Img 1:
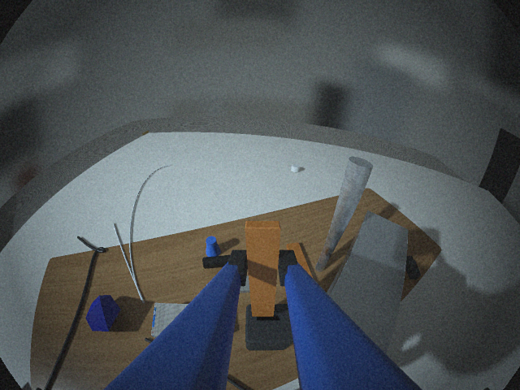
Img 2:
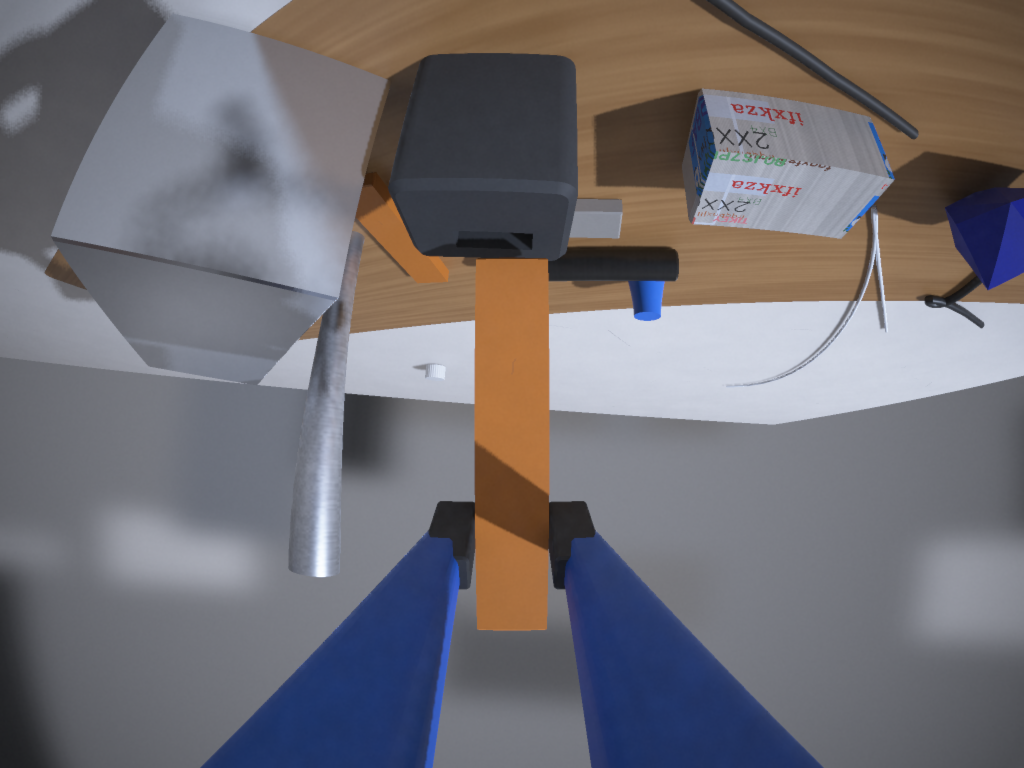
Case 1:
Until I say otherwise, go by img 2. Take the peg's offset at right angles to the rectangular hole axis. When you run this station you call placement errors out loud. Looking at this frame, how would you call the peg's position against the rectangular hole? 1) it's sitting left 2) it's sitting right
2
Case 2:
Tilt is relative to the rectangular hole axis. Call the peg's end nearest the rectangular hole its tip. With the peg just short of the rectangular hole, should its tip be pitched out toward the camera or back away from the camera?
Back away from the camera
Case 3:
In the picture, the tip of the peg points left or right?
left
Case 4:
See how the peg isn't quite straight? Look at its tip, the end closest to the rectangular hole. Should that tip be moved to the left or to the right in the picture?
Right
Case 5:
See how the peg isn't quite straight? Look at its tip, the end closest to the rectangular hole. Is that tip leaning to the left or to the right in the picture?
Left
